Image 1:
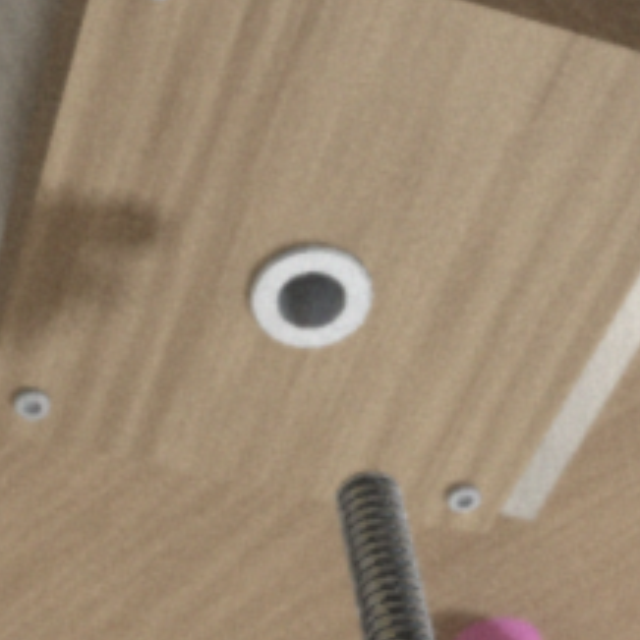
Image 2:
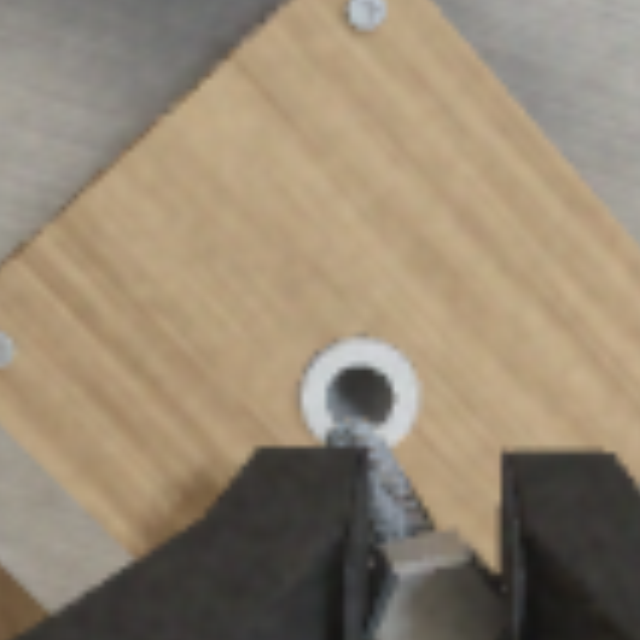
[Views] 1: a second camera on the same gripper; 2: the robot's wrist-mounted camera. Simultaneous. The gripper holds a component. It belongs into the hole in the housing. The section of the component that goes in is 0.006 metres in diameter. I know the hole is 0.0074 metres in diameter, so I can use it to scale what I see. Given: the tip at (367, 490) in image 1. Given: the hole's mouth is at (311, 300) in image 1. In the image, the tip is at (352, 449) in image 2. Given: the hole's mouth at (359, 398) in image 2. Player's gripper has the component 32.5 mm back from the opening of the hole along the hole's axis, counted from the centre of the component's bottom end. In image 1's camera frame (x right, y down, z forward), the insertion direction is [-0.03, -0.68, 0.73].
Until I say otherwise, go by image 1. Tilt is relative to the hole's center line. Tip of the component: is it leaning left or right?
Left.

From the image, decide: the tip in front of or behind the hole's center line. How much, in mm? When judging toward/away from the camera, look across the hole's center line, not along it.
in front, 2.3 mm

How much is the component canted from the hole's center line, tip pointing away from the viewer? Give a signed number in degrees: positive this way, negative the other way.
-6.9

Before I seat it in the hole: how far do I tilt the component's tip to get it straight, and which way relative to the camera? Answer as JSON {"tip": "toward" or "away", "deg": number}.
{"tip": "away", "deg": 6.9}
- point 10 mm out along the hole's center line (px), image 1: (318, 359)
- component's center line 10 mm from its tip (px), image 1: (385, 578)
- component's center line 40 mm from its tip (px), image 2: (432, 604)
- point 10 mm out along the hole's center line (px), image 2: (360, 423)
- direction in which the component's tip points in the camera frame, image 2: [-0.19, -0.30, 0.94]
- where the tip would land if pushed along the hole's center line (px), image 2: (349, 366)
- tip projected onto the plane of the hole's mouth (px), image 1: (336, 279)
